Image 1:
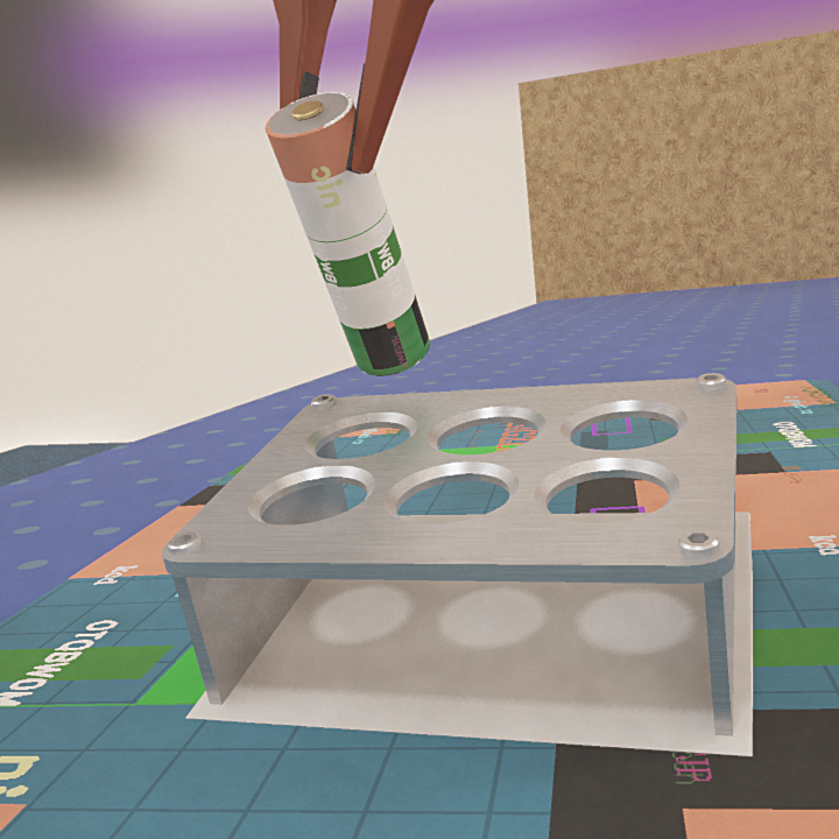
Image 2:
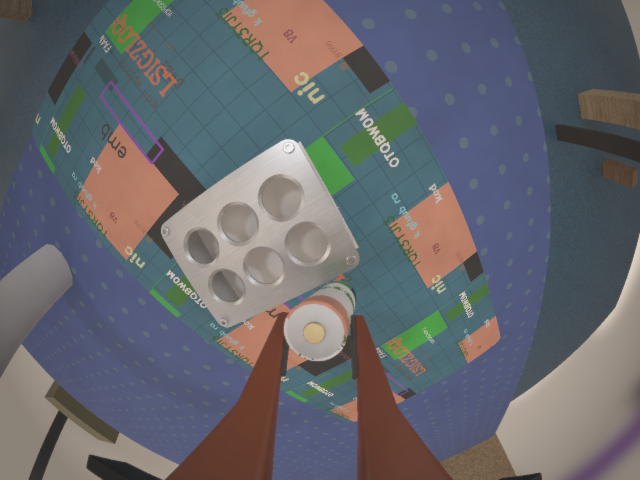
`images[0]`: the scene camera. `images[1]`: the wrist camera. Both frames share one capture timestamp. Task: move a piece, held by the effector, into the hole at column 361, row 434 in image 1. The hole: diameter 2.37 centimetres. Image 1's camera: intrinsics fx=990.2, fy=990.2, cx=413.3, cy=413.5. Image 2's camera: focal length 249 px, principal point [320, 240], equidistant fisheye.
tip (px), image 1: [393, 351]
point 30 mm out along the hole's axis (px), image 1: [337, 316]
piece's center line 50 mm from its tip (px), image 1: [335, 190]
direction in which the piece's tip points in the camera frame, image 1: [0.26, 0.73, 0.63]
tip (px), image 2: [338, 297]
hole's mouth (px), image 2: [307, 244]
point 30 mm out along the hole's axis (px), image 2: [303, 261]
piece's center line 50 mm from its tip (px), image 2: [324, 317]
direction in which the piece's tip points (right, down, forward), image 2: [0.18, 0.07, 0.98]
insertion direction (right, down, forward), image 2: [0.03, -0.24, 0.97]
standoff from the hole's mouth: 8.8 mm
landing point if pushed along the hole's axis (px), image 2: [338, 291]
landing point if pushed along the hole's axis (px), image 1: [398, 382]
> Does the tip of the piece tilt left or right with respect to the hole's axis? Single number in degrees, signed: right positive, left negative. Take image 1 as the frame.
8
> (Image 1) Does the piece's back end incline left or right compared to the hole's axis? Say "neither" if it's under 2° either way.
left
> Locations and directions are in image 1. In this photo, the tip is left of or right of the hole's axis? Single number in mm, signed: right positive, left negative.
12.0
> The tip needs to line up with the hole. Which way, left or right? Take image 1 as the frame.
left
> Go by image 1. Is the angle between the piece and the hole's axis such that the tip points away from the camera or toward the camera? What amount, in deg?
away, 18°
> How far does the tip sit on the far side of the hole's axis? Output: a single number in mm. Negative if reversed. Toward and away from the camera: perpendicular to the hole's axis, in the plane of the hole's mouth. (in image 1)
33.3
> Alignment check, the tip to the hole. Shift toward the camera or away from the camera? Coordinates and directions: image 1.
toward
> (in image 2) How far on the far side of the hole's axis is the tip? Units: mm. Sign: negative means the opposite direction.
29.5
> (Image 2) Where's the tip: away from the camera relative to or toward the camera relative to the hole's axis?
away
